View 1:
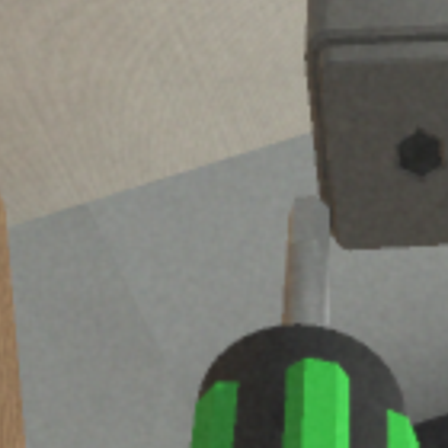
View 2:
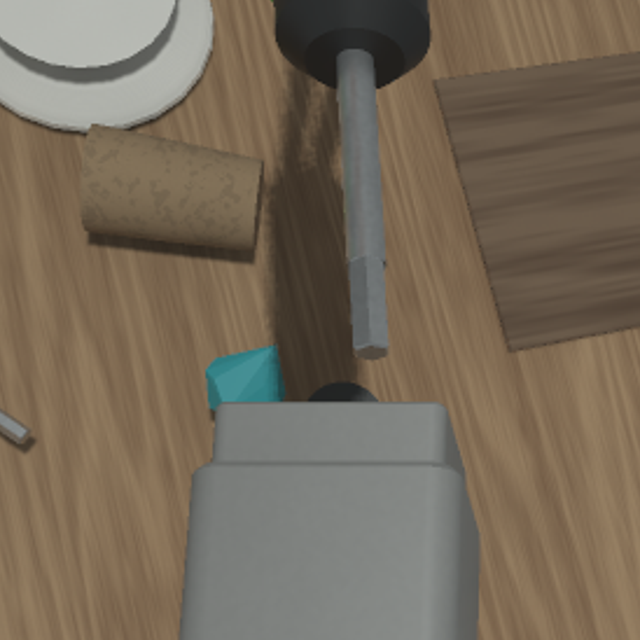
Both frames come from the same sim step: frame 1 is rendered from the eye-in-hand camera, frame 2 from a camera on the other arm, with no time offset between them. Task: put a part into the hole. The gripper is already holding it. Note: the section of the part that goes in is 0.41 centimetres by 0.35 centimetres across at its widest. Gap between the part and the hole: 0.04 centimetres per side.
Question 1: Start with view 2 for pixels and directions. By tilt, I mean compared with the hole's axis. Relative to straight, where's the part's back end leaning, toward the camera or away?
It's leaning away from the camera.

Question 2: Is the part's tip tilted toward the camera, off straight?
Yes.

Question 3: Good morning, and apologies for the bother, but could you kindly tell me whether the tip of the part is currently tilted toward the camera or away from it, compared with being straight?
Toward

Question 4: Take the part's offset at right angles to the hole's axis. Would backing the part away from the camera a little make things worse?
Yes

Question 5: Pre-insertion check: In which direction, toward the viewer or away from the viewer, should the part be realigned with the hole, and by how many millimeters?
Toward the viewer, 11.2 mm

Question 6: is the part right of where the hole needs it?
yes

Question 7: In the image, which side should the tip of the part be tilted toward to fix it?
Left

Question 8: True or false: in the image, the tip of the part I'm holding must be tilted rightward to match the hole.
False
